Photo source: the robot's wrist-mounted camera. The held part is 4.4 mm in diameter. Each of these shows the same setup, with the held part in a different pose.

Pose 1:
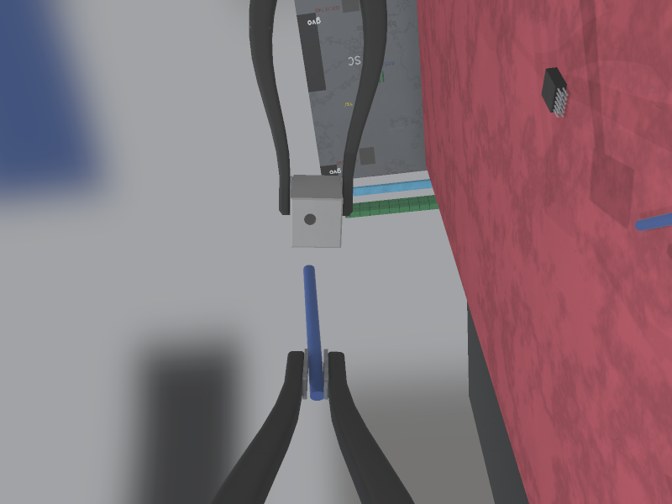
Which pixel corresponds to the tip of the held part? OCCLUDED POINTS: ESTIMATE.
(309, 269)
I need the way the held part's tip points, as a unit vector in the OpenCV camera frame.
[-0.08, -0.61, 0.79]

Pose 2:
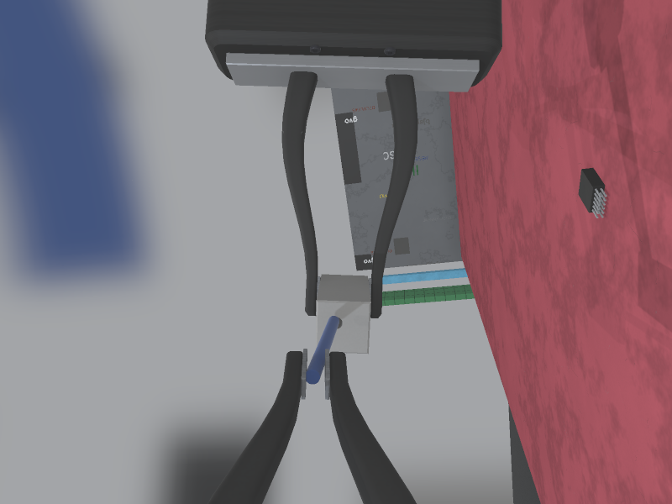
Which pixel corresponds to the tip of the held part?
(333, 321)
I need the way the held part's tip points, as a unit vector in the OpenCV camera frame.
[0.10, -0.14, 0.98]

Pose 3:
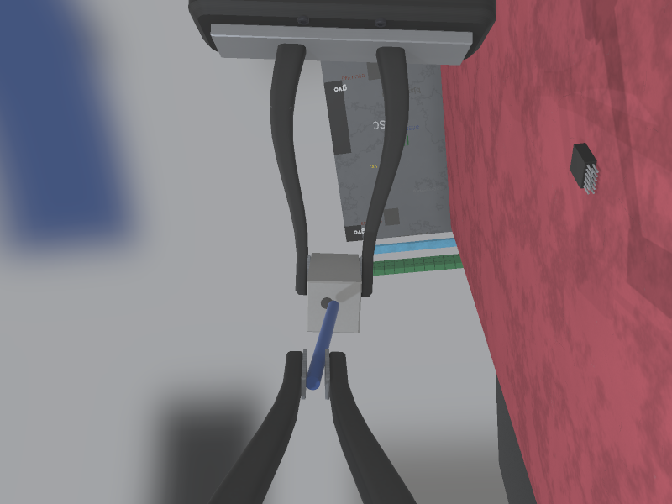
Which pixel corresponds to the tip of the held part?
(333, 305)
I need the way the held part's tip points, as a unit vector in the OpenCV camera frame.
[0.10, -0.28, 0.95]

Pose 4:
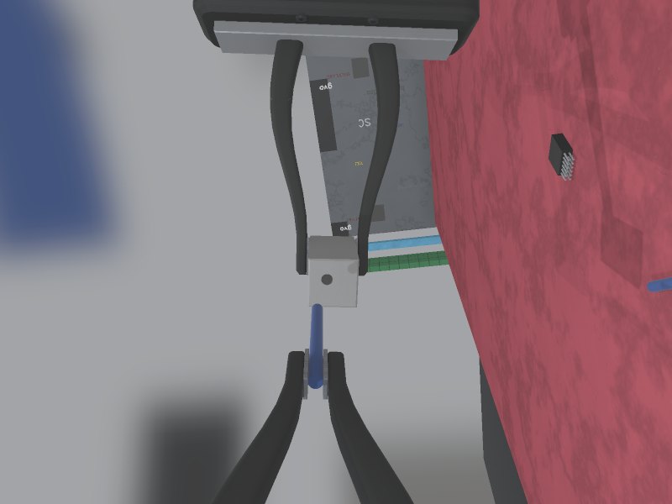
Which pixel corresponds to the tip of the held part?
(317, 308)
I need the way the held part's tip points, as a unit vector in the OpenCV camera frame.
[-0.03, -0.25, 0.97]
